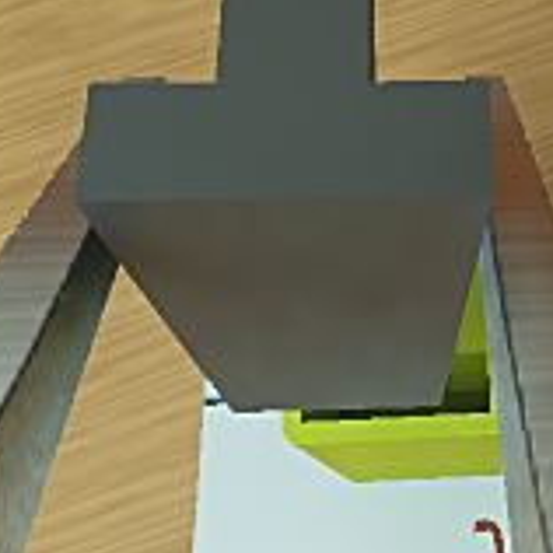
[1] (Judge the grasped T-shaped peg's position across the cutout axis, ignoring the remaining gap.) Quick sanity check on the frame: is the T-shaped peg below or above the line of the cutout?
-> Below

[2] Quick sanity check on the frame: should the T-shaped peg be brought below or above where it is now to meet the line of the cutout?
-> Above

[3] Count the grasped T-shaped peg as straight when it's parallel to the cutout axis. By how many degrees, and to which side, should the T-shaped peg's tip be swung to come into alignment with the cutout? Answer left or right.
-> 7 degrees, right

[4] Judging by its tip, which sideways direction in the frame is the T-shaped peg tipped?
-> Left

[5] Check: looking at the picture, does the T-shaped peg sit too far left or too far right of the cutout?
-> Too far left

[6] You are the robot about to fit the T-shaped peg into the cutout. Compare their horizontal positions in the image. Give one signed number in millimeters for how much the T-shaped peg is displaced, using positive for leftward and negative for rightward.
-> +7.2 mm
